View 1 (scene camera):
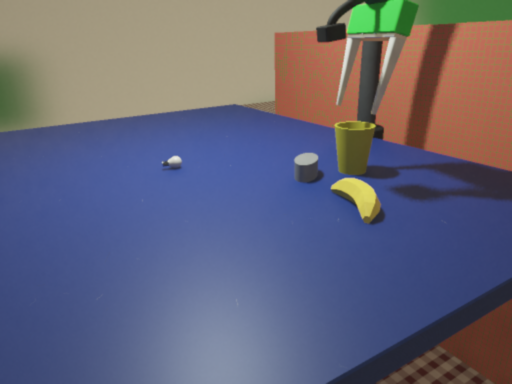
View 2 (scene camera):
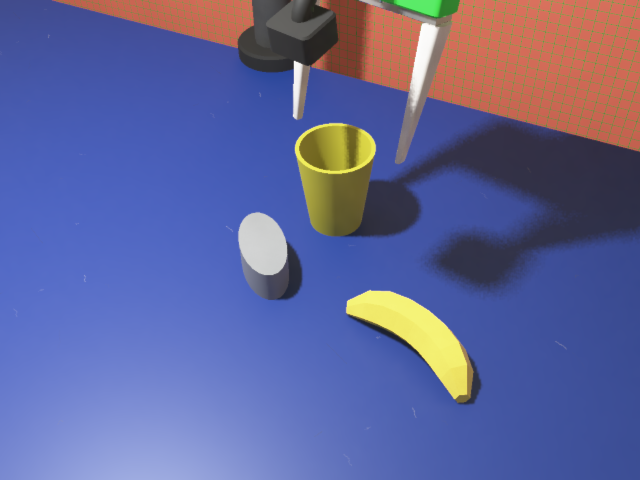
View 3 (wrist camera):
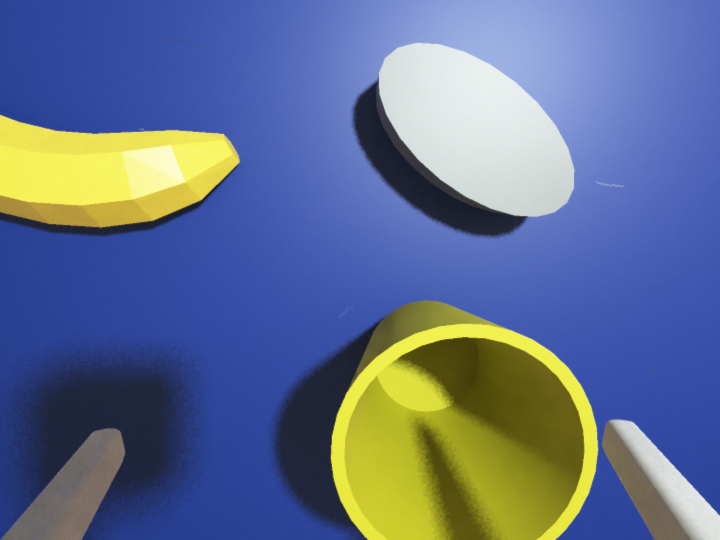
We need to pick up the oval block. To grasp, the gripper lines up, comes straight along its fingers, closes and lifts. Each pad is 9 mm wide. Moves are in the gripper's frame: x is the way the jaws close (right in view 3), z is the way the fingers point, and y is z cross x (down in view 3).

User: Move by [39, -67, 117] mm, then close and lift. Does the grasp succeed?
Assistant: No

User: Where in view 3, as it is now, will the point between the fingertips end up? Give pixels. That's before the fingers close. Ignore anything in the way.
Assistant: [469, 56]

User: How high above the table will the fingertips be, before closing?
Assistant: 24 mm

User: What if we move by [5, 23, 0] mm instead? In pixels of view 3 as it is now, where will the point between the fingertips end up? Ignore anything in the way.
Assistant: [386, 522]

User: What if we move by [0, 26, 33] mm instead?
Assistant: [363, 435]
